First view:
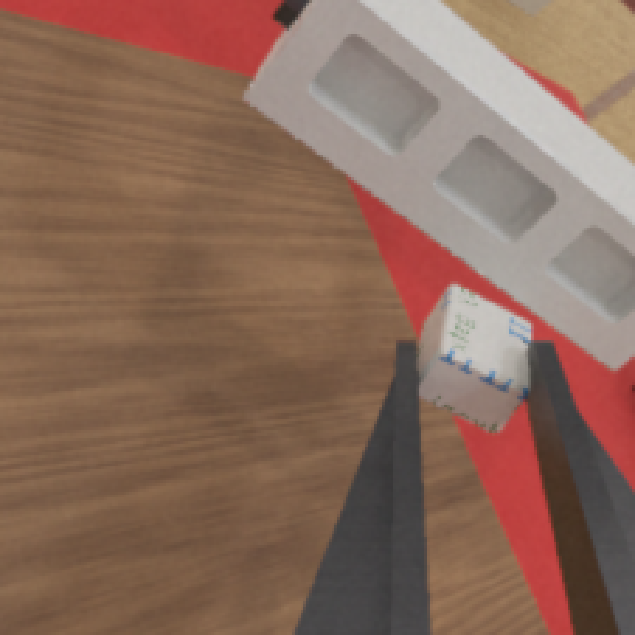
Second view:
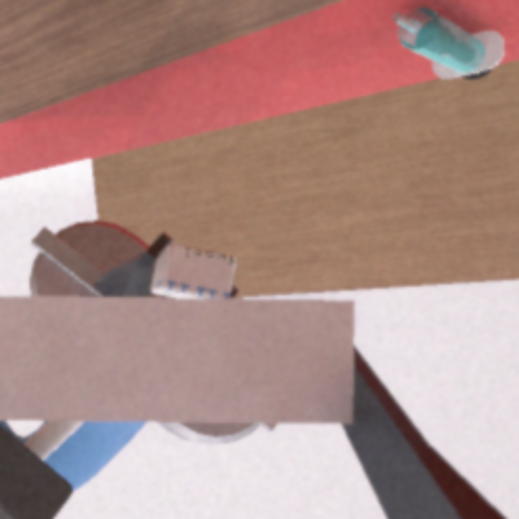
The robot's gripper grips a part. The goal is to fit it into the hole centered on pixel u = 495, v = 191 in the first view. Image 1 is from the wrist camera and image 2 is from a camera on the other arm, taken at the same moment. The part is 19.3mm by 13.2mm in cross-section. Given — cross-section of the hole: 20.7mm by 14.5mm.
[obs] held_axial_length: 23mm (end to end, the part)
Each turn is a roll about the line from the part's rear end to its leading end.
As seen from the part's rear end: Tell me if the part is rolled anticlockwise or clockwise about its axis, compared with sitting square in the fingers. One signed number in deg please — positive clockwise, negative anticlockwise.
27

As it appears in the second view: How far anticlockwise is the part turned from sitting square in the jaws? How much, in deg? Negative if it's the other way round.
27
